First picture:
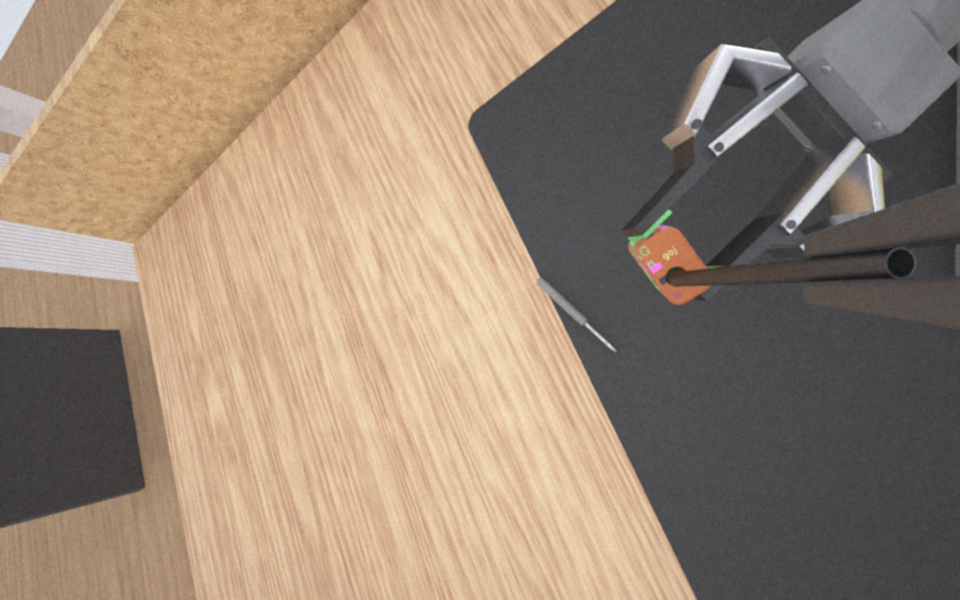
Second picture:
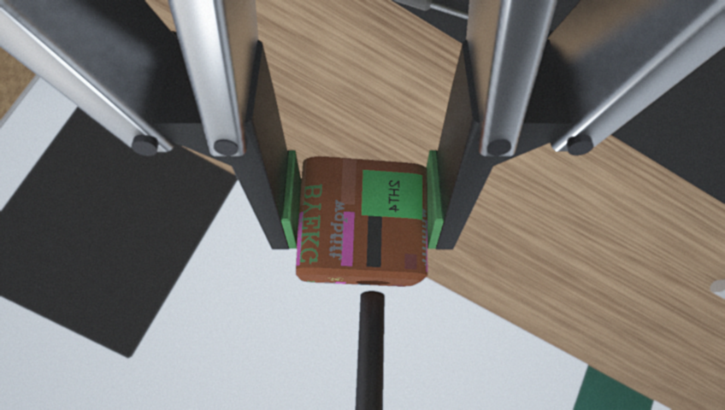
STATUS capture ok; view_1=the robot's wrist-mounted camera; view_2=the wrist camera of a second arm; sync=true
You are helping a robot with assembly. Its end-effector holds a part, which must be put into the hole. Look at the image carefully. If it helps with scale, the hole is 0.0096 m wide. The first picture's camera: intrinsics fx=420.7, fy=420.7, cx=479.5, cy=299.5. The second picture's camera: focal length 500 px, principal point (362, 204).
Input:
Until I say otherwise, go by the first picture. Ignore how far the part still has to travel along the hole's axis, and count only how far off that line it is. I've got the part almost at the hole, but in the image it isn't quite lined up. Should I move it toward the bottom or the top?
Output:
top
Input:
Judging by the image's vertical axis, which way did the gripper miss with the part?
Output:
Down
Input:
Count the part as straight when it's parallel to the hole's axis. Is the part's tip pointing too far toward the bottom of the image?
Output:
Yes
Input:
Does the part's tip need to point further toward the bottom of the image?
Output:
No
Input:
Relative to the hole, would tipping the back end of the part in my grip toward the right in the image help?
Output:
No
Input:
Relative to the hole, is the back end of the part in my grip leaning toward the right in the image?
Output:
Yes
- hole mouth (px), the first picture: (676, 276)
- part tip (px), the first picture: (676, 279)
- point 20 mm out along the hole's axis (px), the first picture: (688, 285)
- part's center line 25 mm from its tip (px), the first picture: (707, 277)
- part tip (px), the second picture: (372, 295)
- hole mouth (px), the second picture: (372, 282)
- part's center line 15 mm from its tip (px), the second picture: (370, 349)
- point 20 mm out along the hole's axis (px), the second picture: (370, 357)
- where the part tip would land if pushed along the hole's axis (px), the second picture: (372, 283)
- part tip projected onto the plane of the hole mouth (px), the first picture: (674, 277)
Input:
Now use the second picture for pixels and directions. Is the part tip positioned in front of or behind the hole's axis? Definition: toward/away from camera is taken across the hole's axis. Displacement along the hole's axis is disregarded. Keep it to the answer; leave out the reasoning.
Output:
behind
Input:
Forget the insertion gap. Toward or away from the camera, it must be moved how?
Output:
Toward the camera
